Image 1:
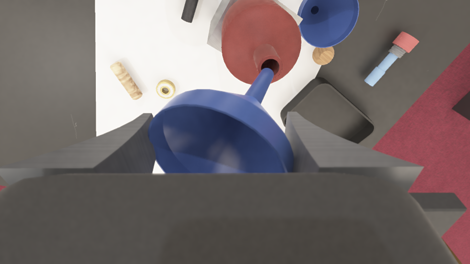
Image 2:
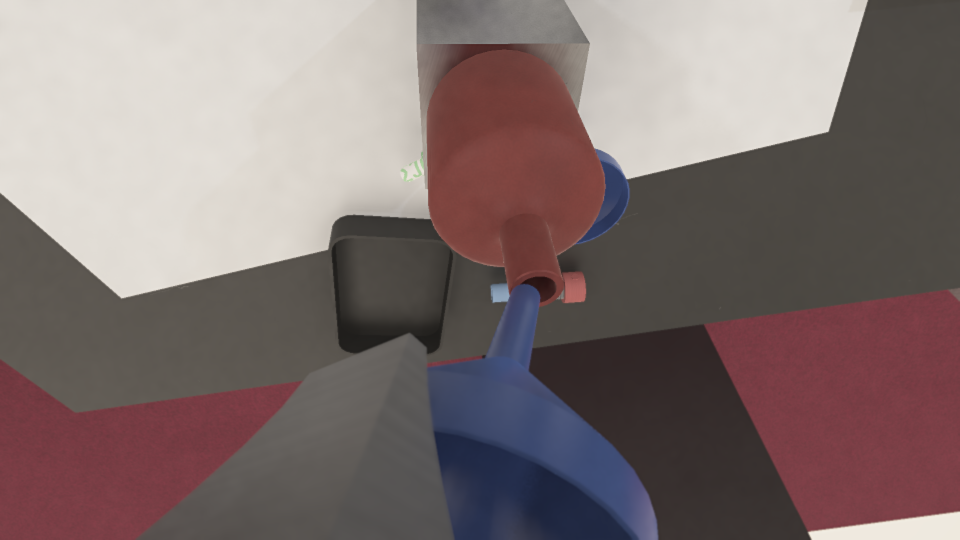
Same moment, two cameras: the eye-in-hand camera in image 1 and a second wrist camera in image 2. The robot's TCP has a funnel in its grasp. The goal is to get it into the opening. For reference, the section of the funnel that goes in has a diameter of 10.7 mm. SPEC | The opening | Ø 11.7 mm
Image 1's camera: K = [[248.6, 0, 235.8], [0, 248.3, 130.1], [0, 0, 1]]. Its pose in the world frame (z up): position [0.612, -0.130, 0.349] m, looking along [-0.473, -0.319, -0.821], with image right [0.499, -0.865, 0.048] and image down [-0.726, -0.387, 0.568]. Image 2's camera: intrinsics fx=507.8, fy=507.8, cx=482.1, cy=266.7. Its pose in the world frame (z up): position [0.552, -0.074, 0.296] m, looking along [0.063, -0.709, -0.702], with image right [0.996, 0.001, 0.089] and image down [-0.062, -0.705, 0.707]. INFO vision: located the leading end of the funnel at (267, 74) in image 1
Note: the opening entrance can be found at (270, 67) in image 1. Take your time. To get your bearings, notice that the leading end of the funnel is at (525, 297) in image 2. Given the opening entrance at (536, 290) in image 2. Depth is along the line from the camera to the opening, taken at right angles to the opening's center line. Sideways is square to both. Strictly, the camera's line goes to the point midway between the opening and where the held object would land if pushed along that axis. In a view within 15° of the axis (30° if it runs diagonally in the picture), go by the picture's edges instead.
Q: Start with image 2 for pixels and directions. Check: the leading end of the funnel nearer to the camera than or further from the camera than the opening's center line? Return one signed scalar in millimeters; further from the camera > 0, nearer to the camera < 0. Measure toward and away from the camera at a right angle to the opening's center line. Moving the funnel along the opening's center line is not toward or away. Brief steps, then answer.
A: Image 2: leading end at (525, 297), opening at (536, 290)
Image 1: leading end at (267, 74), opening at (270, 67)
Let g be the gap along the axis, d the offset away from image 2's camera, and s the offset to the right in image 2
s ≈ -3.6 mm
In image 2 it looks 1.3 mm out along the axis: 0.75 g + 0.66 d + 0.01 s = 1.3
In image 1 it looks -3.2 mm across the axis (right is positive): 0.71 d + 0.71 s = -3.2
Solving: g = 2.6 mm, d = -0.9 mm
Answer: -0.9
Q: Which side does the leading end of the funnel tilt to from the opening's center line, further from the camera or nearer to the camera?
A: further
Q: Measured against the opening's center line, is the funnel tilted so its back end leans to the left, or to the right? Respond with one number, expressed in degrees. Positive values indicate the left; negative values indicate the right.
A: 13
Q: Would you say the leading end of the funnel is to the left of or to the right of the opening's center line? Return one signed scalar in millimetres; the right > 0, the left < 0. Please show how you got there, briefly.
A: Leading end at (525, 297), opening at (536, 290)
Gap along the axis ≈ 2.5 mm
Pushed straight in, it lands at (524, 290)
Its miss has a component of 12.5 px to the left
Scale that way ≈ 3.47 px/mm
Offset = 12.5 / 3.47 = 3.6 mm
Answer: -3.6
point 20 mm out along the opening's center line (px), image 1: (275, 80)
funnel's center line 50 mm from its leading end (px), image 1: (239, 121)
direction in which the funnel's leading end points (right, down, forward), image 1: [0.35, -0.62, 0.70]
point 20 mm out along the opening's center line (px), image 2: (549, 346)
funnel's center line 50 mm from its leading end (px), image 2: (489, 424)
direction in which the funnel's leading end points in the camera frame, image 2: [0.22, -0.46, 0.86]
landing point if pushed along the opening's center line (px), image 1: (266, 72)
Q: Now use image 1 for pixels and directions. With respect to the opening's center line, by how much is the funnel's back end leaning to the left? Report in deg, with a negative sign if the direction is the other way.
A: 24
